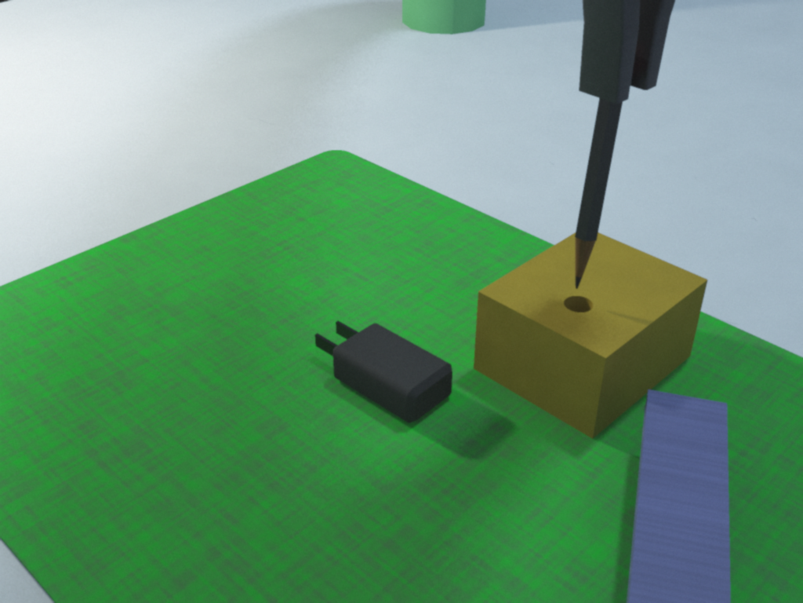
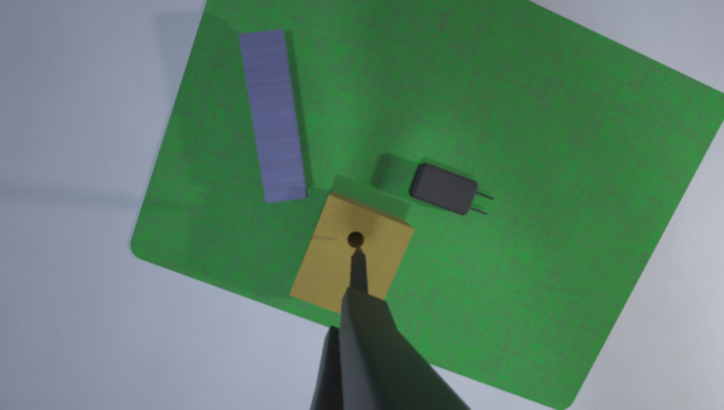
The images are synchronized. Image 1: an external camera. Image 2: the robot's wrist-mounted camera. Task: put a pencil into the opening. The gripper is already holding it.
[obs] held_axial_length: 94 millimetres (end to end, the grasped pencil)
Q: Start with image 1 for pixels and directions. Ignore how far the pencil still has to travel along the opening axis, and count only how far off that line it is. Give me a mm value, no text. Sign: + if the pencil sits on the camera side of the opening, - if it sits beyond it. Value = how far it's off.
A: -2

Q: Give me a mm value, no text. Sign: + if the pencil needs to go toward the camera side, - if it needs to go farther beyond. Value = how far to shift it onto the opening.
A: 2

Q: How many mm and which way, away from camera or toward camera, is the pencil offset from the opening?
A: 2 mm away from the camera.

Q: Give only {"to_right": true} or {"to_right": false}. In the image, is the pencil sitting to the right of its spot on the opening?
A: {"to_right": false}

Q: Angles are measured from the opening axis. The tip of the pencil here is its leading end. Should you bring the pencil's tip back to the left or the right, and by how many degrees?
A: The right, 2°

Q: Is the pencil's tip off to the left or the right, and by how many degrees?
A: The left, 2°

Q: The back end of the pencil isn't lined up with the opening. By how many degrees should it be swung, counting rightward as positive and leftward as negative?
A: -2°

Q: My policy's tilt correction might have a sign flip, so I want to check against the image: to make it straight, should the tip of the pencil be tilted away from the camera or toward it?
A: The tip should be tilted away from the camera.

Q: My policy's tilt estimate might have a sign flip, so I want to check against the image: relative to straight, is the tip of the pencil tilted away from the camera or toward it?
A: The tip is tilted toward the camera.
